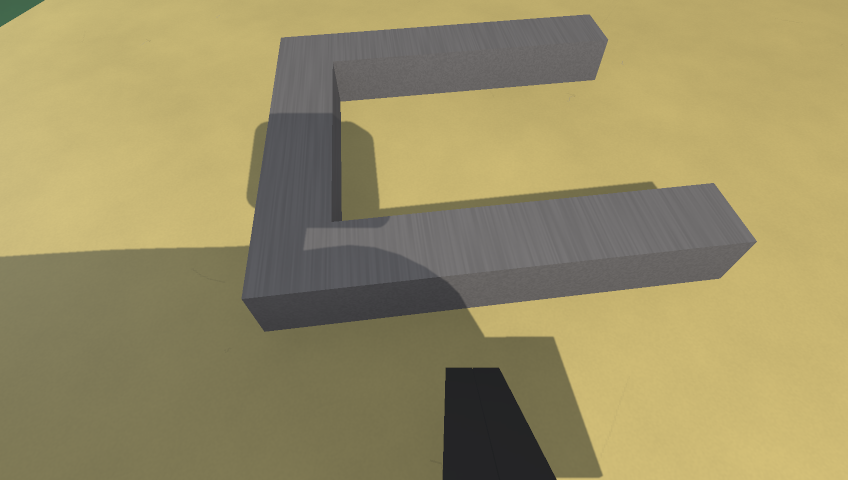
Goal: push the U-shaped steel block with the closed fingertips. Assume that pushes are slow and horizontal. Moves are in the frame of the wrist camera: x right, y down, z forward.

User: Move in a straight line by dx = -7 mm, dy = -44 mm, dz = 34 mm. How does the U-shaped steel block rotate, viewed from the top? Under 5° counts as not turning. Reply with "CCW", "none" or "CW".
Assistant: none

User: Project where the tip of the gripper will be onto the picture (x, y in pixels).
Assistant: (439, 216)

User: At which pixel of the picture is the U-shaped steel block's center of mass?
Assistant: (426, 140)
